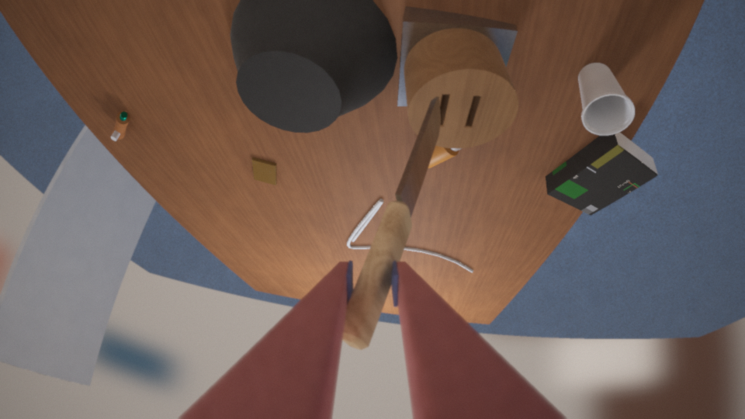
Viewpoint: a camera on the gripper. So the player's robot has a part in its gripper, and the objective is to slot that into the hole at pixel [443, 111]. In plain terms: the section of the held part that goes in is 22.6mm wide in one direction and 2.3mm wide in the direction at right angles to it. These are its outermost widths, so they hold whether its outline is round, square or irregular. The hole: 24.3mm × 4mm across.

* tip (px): (438, 108)
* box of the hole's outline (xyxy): [436, 94, 450, 126]
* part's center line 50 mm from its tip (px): (410, 187)
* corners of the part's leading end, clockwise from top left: (436, 96), (439, 96), (441, 119), (438, 119)
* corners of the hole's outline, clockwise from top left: (442, 94), (450, 95), (443, 126), (436, 125)
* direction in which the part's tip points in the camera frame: [0.34, -0.82, 0.46]
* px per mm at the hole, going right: 1.8
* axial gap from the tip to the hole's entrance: 13 mm
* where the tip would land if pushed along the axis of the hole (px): (436, 91)
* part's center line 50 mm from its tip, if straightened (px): (451, 193)
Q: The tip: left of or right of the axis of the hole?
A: left
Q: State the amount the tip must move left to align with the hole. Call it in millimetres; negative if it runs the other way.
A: -2
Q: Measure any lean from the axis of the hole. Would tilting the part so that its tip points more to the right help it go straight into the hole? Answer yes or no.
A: no
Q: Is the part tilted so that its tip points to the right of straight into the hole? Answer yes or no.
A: yes
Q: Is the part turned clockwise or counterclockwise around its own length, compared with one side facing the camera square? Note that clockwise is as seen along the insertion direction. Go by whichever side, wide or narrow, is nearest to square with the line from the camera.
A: counterclockwise
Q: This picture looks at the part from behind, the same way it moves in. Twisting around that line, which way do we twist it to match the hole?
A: Clockwise.
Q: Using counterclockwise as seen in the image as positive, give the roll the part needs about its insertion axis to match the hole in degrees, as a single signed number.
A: -12
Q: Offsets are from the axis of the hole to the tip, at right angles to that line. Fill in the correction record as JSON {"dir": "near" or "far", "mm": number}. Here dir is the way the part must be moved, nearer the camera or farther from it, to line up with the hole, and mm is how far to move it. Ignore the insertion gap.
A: {"dir": "far", "mm": 15}
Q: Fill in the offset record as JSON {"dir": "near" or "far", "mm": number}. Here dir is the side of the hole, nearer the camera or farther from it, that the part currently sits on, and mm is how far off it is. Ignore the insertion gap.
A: {"dir": "near", "mm": 15}
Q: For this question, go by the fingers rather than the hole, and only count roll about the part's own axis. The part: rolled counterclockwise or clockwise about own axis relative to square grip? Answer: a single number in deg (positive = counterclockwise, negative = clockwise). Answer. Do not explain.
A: 12
